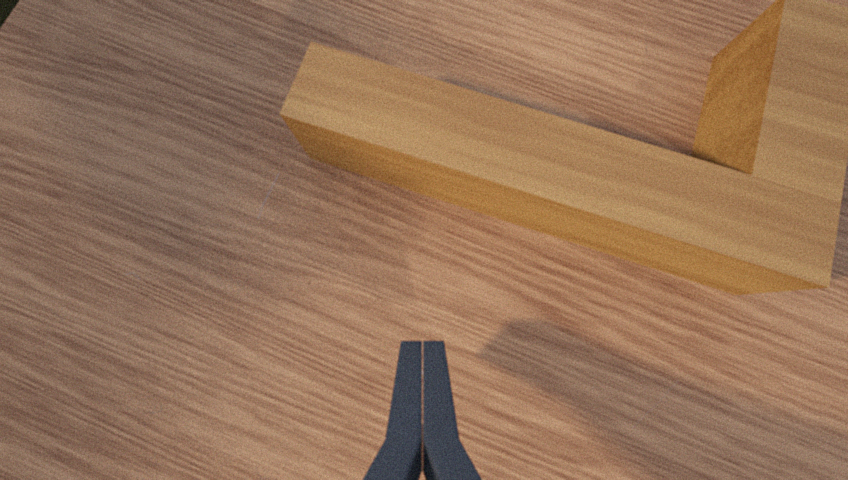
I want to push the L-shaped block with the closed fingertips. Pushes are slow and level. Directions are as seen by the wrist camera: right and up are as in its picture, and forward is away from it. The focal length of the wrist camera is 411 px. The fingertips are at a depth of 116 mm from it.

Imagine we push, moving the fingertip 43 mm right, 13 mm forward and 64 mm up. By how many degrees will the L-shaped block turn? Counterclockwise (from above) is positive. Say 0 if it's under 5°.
-11

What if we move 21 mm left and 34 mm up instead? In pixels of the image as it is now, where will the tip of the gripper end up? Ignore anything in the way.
[346, 235]

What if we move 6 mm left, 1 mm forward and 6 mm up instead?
[402, 334]

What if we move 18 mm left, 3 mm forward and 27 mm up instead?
[361, 260]
